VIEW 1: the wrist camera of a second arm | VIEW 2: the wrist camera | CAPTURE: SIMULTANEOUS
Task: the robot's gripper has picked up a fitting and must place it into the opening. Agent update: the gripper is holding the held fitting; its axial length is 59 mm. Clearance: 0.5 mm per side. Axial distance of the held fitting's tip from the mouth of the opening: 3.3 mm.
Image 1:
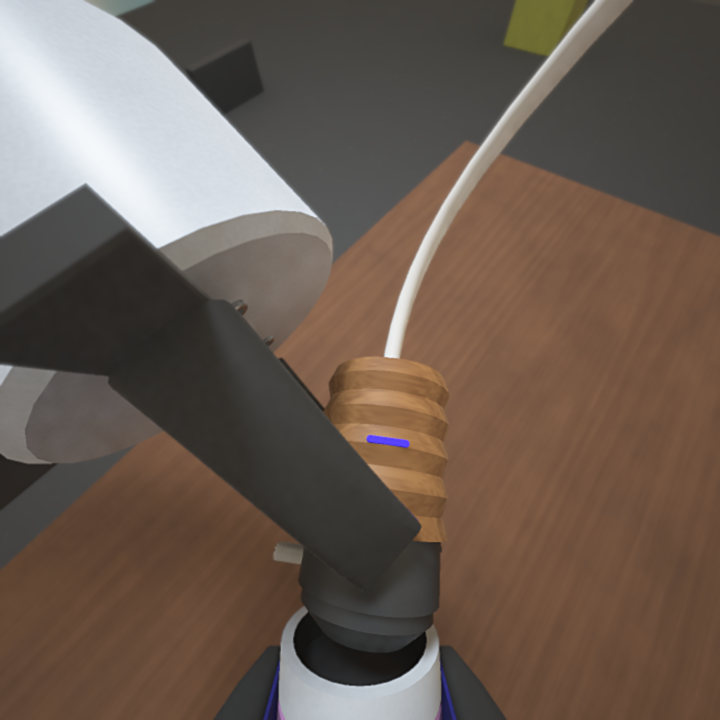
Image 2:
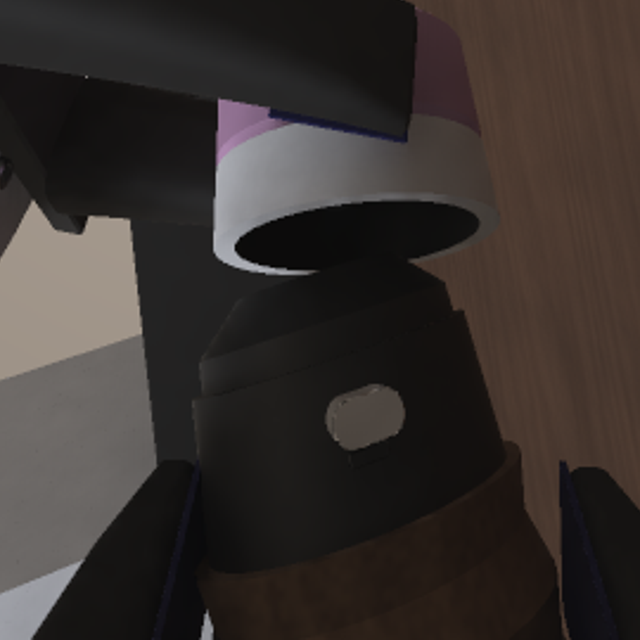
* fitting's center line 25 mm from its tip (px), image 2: x=375, y=567
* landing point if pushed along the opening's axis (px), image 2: x=314, y=244
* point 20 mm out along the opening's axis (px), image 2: x=378, y=459
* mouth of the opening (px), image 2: x=358, y=239
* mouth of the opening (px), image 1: x=359, y=630
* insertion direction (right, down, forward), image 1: [0.00, 0.97, -0.23]
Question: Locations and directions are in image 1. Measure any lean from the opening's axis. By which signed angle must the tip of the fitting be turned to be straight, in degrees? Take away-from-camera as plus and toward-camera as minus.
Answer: +11°
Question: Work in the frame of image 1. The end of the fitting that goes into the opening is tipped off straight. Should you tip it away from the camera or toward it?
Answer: away
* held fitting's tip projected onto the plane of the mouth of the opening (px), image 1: x=363, y=647
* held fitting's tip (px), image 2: x=316, y=275
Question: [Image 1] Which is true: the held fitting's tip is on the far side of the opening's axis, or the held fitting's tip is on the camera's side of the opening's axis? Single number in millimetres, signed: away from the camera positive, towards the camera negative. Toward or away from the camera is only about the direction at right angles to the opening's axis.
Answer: -5.4
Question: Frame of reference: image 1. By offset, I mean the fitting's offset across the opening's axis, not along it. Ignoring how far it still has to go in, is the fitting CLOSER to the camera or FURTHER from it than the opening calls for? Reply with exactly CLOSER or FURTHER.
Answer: CLOSER
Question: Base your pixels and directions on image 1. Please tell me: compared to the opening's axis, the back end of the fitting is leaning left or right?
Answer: right
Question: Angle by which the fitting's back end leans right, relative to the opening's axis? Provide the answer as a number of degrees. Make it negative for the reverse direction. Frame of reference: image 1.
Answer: 8
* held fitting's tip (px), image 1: x=363, y=629
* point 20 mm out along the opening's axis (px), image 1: x=359, y=536
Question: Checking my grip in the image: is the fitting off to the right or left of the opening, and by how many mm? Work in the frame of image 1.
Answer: Right, 0.8 mm
